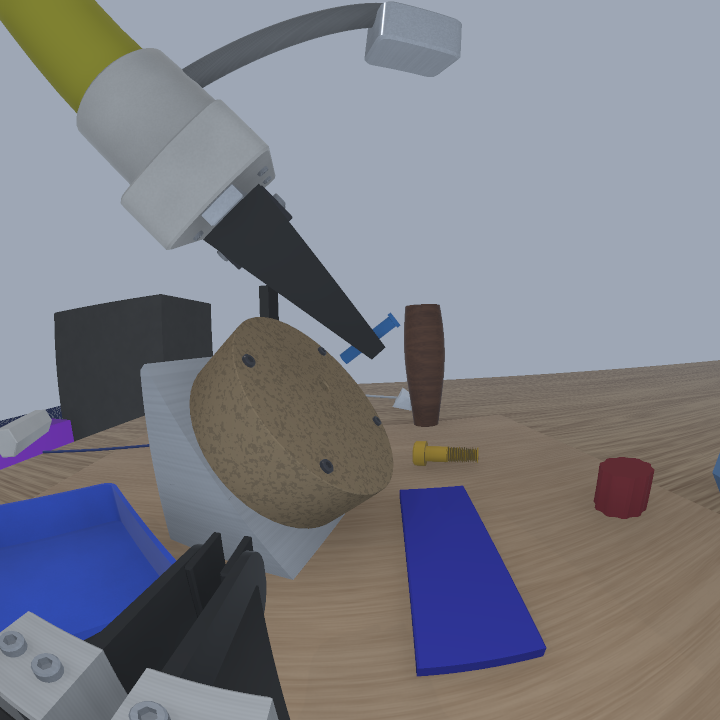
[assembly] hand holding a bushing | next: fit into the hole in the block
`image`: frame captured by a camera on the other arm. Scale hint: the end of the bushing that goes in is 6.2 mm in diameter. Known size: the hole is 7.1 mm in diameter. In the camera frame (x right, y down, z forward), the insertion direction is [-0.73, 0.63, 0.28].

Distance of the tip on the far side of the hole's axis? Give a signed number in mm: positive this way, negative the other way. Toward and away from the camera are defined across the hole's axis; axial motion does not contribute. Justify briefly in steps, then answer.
Tip at [343, 359], hole at [324, 386]
Gap along the axis ≈ 17.2 mm
Pushed straight in, it lands at [320, 379]
Its miss has a component of 0.8 px to the far side
Scale that way ≈ 0.75 px/mm
Offset = 0.8 / 0.75 = 1.1 mm
=> 1.1
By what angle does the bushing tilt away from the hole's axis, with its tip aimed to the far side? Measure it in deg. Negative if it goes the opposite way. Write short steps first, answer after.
If it were straight, the bushing would be seen about 72° from end-on
It's seen about 78° from end-on
Its back end leans 78 - 72 = 6° to the far side, so its tip points to the near side
=> -6
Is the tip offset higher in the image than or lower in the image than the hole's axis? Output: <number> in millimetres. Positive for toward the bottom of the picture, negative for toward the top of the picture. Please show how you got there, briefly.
Tip at [343, 359], hole at [324, 386]
Gap along the axis ≈ 17.2 mm
Pushed straight in, it lands at [320, 379]
Its miss has a component of 7.6 px toward the top of the picture
Scale that way ≈ 1.89 px/mm
Offset = 7.6 / 1.89 = 4.0 mm
=> -4.0
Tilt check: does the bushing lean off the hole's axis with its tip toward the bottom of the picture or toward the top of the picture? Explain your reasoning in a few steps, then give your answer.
Tip at [343, 359]
30 mm back along its center line: [389, 323]
If it were straight, that would be at [387, 321]
The difference has a component of 3.6 px toward the bottom of the picture
At about 2.01 px/mm, that's 3.6 / 2.01 = 1.8 mm
Its back end leans asin(1.8 / 30) = 3° that way, so its tip points toward the top of the picture
=> up
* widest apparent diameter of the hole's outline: 13 px
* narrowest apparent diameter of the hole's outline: 5 px
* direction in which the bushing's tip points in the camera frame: [-0.78, 0.60, 0.17]
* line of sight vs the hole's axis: 66 degrees
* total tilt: 7 degrees
